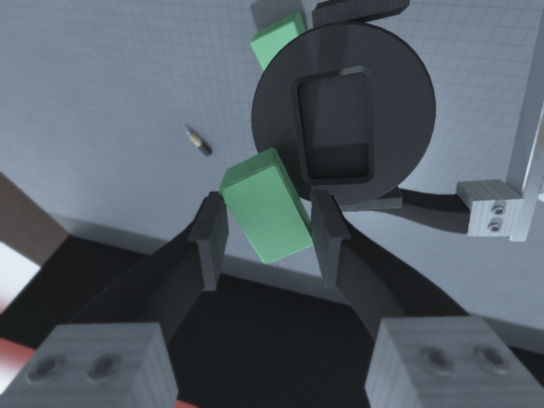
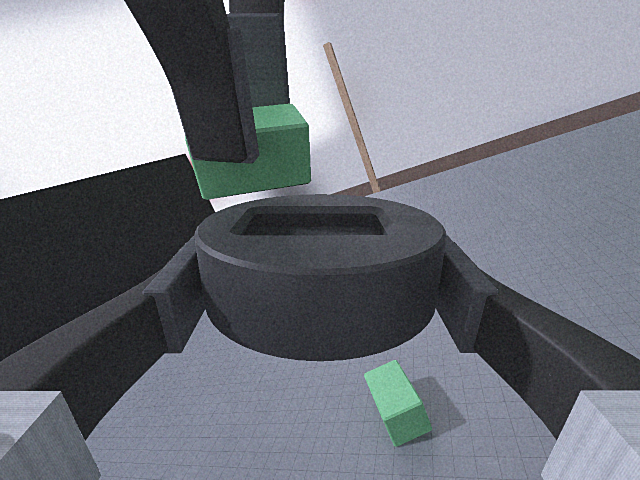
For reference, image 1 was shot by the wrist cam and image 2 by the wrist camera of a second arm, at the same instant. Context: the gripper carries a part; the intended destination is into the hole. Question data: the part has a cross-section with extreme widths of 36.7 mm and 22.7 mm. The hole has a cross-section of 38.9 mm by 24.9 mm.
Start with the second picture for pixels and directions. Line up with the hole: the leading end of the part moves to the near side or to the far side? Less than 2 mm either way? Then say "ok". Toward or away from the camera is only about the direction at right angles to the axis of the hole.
near side
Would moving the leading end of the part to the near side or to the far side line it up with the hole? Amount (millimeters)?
near side, 31 mm
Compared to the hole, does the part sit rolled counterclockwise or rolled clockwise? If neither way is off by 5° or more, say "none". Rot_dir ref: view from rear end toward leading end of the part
counterclockwise
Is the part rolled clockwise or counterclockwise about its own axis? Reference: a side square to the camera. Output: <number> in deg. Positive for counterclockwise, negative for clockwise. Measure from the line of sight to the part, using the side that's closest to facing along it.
3
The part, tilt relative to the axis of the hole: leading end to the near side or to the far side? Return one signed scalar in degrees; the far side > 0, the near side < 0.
19
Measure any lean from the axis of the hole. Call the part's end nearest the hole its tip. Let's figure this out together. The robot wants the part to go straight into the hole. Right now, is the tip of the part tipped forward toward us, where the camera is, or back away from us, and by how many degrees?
Back away from us, 19 degrees.
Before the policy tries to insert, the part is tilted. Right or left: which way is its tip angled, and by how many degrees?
Right, 3 degrees
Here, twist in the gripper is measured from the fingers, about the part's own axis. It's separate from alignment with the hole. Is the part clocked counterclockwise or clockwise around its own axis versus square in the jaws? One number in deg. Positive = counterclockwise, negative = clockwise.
26
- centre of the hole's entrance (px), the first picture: (333, 133)
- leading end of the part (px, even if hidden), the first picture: (269, 194)
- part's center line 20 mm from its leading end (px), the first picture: (269, 217)
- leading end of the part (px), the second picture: (255, 177)
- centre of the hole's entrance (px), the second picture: (314, 218)
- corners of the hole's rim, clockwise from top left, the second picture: (255, 207), (375, 207), (391, 232), (235, 232)
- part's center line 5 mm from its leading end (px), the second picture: (253, 164)
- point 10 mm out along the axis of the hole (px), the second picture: (314, 183)
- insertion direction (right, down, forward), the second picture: [0.00, 0.94, 0.35]
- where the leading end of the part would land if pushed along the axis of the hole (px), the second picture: (256, 196)
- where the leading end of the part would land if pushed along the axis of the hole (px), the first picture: (274, 187)
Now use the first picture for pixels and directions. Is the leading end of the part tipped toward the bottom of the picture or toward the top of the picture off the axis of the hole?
down
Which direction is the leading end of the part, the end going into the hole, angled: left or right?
left
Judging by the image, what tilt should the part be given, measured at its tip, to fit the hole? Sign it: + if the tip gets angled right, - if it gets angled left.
19°
